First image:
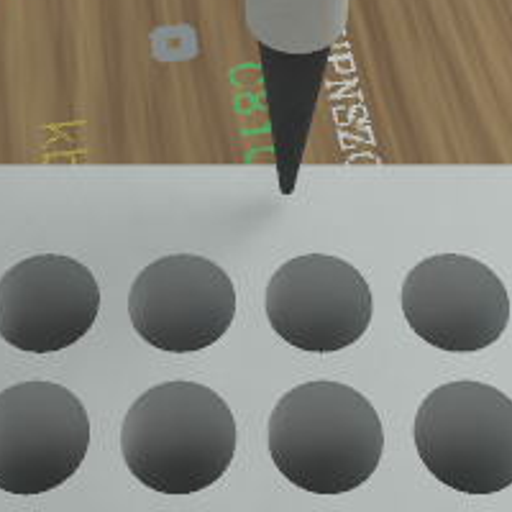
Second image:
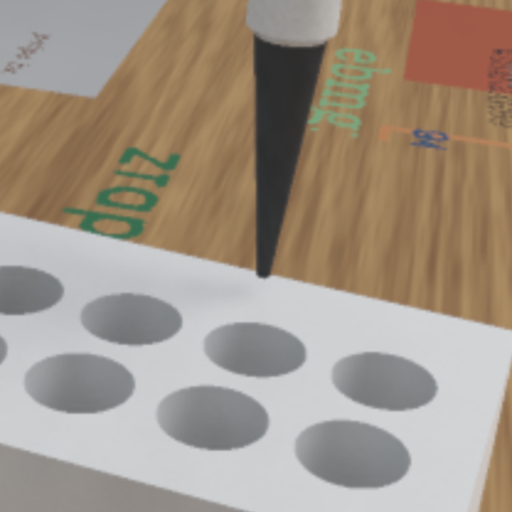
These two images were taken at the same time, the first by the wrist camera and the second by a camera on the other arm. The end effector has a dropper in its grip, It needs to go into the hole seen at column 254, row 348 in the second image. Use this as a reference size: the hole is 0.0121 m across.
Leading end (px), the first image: [286, 188]
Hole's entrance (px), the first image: [318, 301]
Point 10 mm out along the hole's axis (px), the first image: [322, 254]
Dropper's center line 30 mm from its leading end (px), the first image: [295, 25]
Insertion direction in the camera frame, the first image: [0.00, 0.71, 0.71]
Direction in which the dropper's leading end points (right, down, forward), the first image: [0.00, 0.70, 0.71]
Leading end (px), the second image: [263, 275]
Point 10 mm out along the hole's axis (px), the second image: [263, 272]
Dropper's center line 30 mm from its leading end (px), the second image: [290, 41]
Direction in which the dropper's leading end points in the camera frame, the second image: [-0.08, 0.87, 0.49]
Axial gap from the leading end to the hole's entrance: 2.4 mm
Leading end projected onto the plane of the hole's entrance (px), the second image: [261, 292]
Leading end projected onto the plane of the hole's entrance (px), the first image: [286, 199]
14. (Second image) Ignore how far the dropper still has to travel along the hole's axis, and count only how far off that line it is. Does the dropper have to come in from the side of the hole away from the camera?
Yes
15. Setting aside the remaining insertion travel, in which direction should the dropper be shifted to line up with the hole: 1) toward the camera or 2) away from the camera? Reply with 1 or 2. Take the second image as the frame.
1
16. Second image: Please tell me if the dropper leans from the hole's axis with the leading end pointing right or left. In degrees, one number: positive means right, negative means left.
0
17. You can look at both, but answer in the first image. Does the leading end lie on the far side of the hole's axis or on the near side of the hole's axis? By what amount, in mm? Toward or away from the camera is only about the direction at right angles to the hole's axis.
Far side, 12.9 mm
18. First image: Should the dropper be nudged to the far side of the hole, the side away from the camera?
No
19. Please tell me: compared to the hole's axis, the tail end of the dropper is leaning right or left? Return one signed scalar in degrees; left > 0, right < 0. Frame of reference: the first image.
0
